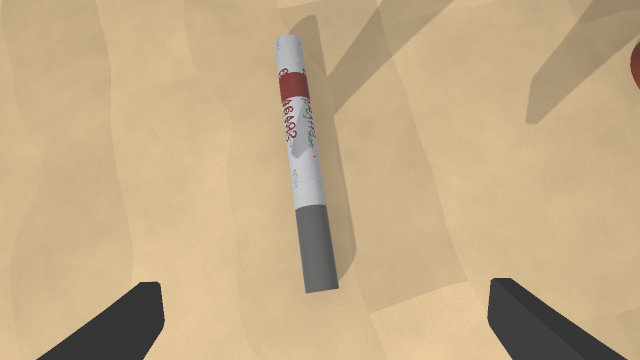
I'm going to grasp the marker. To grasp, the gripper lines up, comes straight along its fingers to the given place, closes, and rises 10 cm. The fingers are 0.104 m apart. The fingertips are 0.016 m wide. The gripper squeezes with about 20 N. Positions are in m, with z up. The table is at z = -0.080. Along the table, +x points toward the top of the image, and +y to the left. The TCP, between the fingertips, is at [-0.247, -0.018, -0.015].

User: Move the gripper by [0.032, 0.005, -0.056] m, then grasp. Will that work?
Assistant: Yes
